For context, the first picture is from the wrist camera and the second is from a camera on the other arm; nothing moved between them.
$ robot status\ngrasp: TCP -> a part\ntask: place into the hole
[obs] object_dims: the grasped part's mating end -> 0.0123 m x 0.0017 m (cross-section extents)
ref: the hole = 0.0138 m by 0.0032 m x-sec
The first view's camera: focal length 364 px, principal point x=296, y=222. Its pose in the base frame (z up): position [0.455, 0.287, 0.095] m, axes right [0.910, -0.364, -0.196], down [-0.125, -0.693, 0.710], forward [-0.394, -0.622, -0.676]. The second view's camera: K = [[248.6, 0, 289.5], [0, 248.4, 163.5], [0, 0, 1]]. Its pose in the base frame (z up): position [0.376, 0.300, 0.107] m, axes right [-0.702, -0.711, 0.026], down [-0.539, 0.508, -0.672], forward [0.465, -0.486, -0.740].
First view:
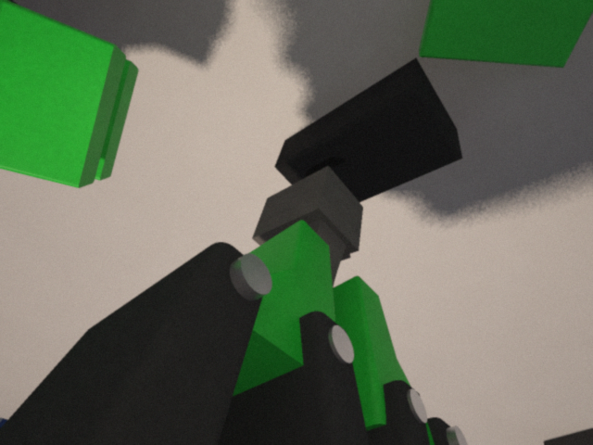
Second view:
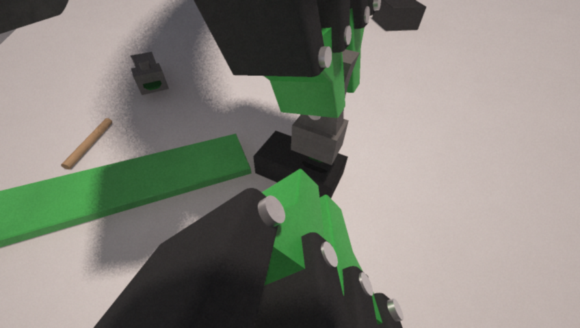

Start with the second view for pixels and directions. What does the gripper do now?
It's lined up and straight, so guide it straight in.
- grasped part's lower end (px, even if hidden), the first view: x=319, y=181
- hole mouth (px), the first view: x=322, y=167
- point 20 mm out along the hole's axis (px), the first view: x=310, y=218
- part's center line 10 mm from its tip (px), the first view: x=313, y=207
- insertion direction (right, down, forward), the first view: [0.20, -0.71, 0.68]
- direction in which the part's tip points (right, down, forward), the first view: [0.20, -0.71, 0.68]
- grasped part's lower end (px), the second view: x=315, y=159
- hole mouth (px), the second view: x=314, y=167
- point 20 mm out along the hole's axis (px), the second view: x=318, y=137
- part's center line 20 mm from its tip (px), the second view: x=320, y=127
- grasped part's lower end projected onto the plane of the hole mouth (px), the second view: x=314, y=167
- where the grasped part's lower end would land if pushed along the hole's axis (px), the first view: x=322, y=167
